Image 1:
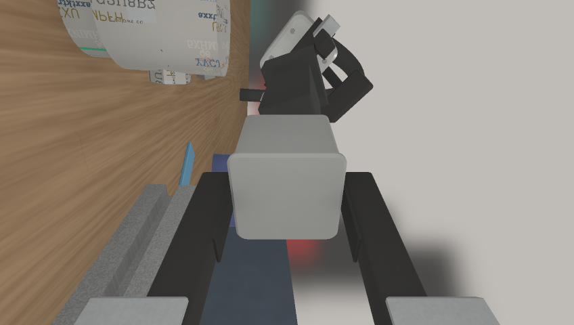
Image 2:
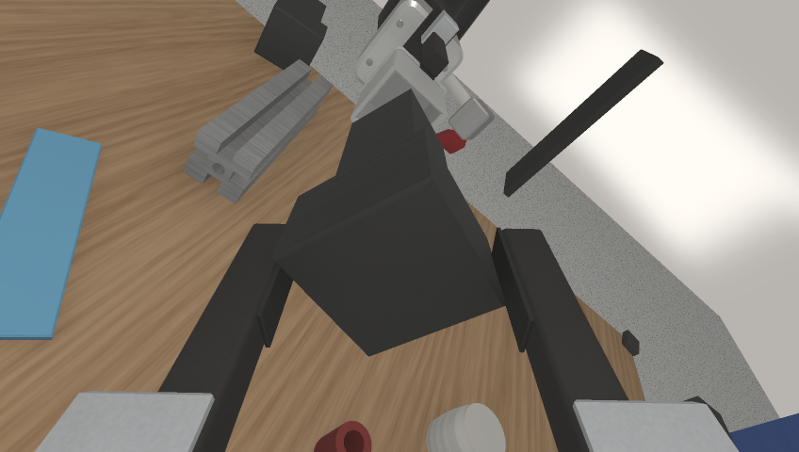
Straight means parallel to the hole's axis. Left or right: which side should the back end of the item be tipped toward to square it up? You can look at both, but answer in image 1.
Left
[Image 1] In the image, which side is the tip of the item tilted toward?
Left
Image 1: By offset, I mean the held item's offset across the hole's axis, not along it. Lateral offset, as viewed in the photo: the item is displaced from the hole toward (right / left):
Right
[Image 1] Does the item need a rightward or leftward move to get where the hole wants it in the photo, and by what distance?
Leftward, 2.8 mm
